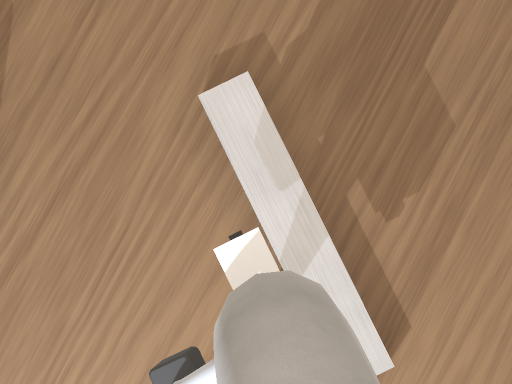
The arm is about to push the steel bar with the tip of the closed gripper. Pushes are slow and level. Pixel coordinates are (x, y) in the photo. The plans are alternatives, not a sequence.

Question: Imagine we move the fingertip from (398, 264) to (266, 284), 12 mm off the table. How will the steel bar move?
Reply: It slides, and turns clockwise by about 25° (seen from above).

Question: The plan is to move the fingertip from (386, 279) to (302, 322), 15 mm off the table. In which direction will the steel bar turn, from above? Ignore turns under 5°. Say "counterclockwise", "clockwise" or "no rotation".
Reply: clockwise

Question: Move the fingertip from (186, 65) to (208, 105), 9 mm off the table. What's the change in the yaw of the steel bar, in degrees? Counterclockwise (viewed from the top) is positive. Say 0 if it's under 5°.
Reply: 0
